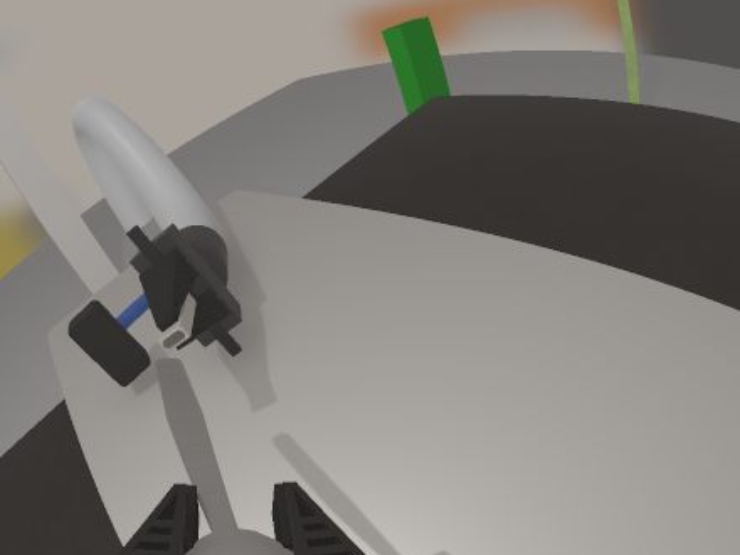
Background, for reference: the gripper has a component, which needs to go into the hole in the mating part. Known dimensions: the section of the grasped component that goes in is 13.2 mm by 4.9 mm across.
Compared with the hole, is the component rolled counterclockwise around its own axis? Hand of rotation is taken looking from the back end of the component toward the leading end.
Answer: No

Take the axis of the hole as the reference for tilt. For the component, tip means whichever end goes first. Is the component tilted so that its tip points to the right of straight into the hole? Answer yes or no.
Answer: no

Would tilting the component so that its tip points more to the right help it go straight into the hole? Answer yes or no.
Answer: yes

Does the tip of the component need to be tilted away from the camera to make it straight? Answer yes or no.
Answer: no

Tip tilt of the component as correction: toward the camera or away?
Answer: As correction, the tip should be tilted 13.5° toward the camera.

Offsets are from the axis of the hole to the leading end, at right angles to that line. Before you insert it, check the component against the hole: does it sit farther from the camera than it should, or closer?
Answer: Closer

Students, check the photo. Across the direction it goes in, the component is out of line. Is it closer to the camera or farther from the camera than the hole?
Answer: Closer
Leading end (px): (167, 361)
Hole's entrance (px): (173, 339)
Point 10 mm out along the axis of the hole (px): (171, 348)
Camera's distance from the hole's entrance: 22.3 cm
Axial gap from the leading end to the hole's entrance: 26.9 mm
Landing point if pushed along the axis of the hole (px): (173, 336)
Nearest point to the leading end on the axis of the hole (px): (167, 364)
